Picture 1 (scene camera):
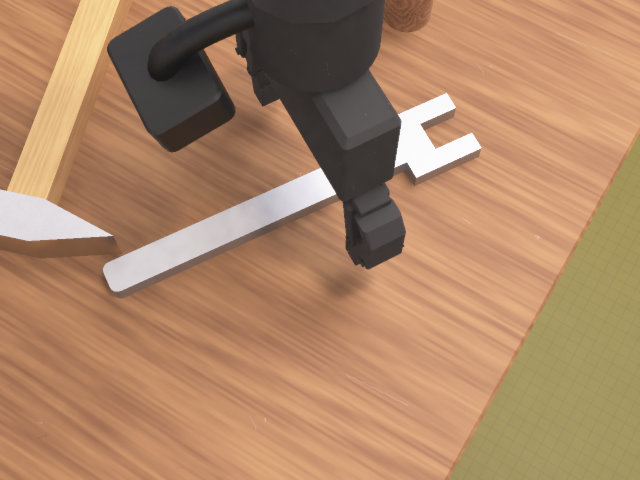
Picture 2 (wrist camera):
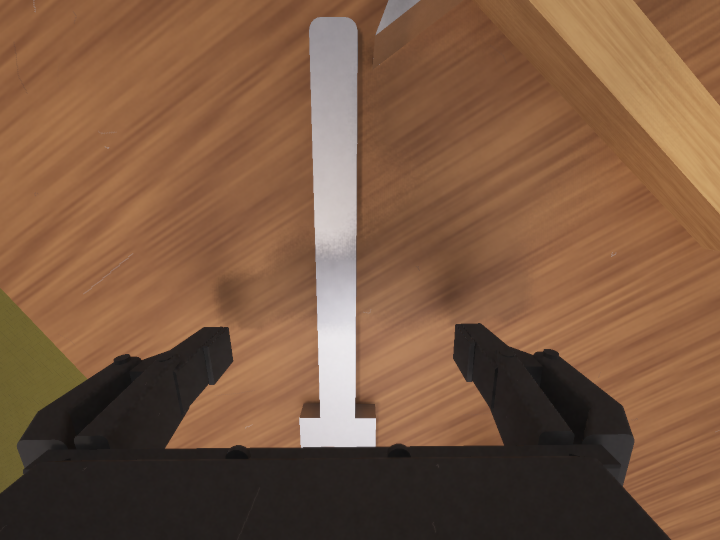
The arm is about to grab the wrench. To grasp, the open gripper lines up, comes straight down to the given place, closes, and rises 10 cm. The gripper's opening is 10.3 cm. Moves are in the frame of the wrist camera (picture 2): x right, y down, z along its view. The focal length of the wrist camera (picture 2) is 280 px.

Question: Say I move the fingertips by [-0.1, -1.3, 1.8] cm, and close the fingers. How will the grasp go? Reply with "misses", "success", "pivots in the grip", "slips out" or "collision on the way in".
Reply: success

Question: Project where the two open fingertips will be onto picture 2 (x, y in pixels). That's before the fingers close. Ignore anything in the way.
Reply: [244, 310] and [439, 307]

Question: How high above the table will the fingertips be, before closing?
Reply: 0.5 cm
